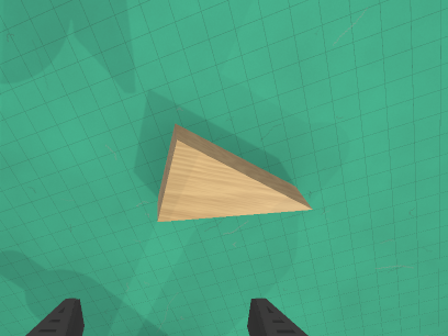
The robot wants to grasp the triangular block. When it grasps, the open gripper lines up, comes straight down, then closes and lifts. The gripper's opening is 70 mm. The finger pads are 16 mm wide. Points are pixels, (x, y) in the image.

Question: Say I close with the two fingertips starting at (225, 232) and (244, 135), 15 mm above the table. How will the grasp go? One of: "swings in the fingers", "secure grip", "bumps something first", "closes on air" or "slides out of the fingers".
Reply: secure grip
